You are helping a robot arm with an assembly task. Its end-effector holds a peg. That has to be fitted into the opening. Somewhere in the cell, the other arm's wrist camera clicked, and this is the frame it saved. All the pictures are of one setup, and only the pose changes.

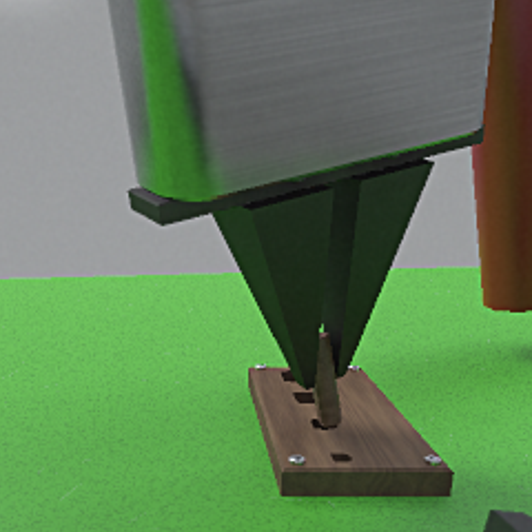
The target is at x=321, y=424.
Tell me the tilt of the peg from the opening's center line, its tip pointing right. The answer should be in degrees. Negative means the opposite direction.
13
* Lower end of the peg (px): x=328, y=422
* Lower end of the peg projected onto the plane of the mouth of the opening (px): x=328, y=424

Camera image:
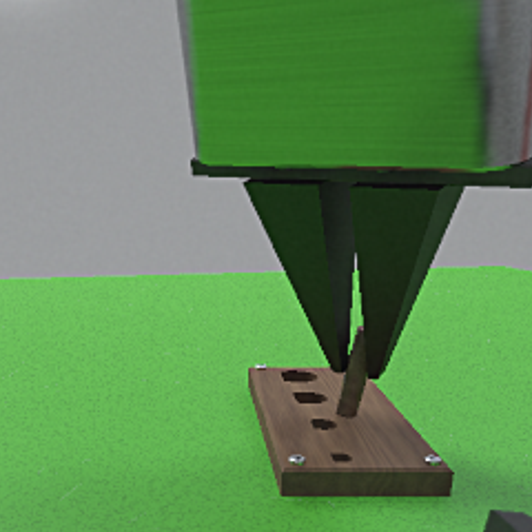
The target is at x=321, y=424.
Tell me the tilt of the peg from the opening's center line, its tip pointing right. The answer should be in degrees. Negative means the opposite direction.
-10
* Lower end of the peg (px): x=342, y=413
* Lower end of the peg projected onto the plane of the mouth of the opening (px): x=342, y=415

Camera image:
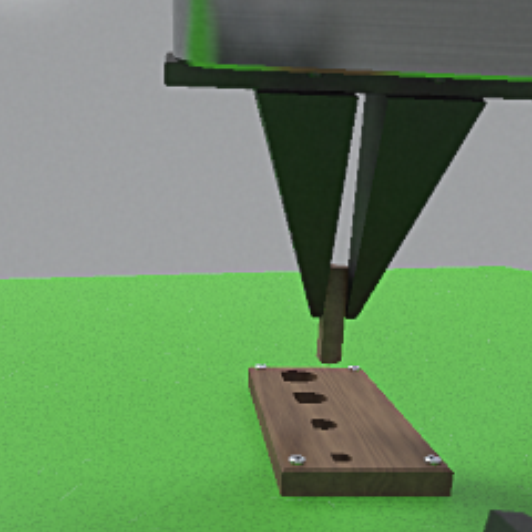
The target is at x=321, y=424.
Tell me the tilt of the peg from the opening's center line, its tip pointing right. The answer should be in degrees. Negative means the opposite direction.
0
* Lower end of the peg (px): x=326, y=360
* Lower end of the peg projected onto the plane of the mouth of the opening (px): x=321, y=424

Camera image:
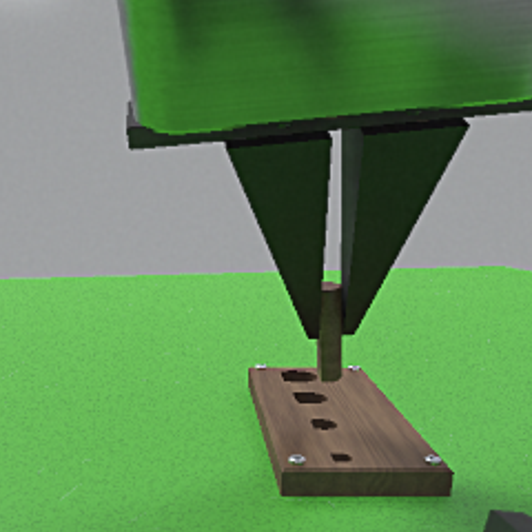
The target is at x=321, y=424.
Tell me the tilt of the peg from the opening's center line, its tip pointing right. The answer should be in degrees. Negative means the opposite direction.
5
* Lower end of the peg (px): x=327, y=377
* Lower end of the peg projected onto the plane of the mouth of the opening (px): x=323, y=427

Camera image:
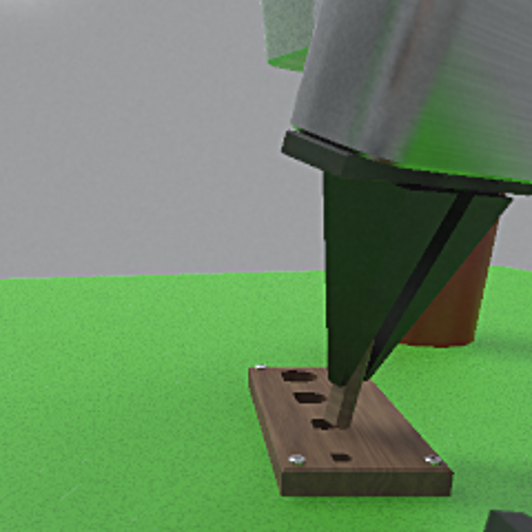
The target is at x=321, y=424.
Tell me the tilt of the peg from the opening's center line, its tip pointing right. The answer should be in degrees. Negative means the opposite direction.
-10
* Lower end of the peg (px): x=335, y=424
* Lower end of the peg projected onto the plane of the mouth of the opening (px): x=335, y=426

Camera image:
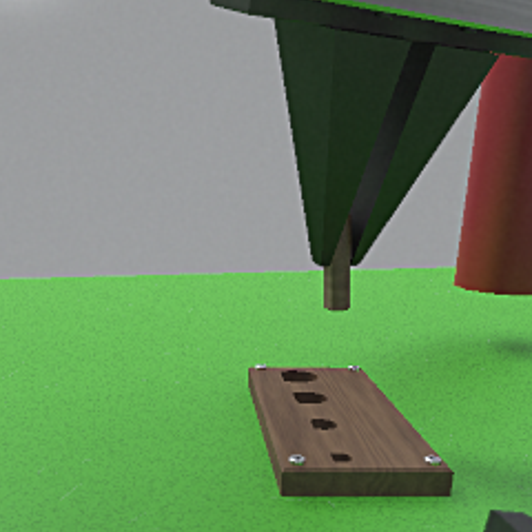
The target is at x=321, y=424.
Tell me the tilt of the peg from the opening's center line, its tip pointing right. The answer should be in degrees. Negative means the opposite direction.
4
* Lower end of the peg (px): x=335, y=309
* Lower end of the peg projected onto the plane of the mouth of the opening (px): x=326, y=414

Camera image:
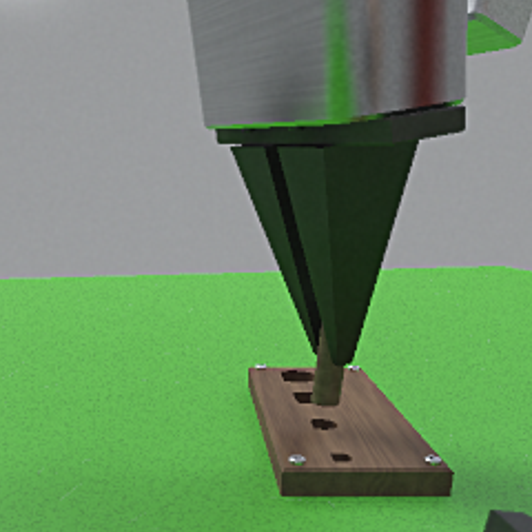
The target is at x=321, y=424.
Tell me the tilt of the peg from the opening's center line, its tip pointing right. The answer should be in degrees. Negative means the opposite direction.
-4
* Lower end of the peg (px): x=324, y=402
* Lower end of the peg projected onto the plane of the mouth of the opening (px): x=322, y=427

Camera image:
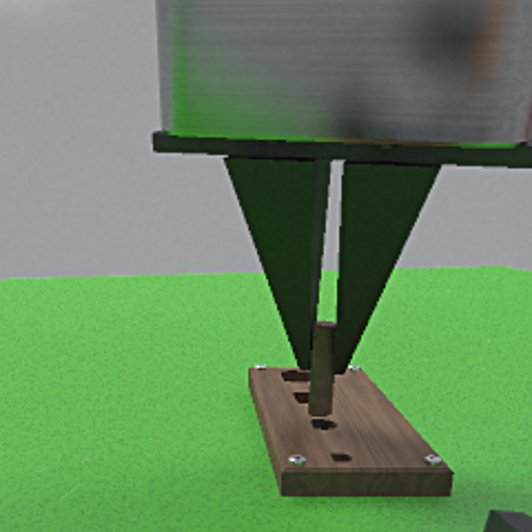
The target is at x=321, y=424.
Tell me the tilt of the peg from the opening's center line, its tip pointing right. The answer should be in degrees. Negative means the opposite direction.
0
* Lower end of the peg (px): x=317, y=413
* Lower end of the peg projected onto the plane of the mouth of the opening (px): x=316, y=424
